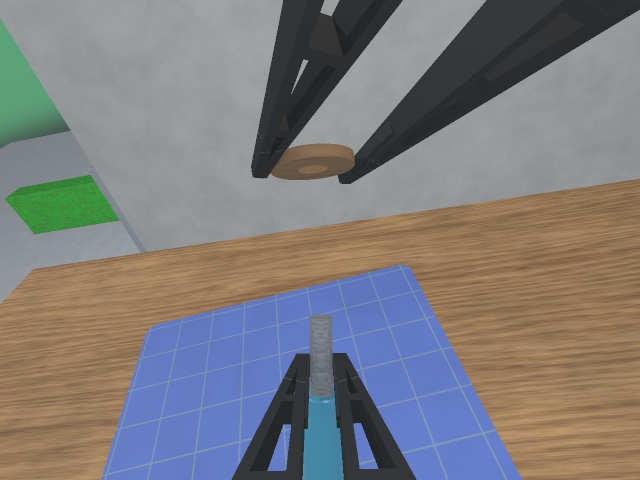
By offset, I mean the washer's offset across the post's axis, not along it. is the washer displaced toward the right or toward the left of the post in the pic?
toward the left
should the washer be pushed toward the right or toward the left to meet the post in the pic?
toward the right
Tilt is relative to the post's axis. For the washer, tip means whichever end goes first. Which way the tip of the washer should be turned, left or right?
It should be turned to the left.
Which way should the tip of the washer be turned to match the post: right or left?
Left
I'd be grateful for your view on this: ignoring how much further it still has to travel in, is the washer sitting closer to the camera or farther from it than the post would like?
closer
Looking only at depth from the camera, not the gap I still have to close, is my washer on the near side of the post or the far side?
It's on the near side.
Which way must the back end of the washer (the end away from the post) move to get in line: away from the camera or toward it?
Toward it
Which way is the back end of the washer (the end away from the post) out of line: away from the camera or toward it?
Away from the camera
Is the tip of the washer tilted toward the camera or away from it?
toward
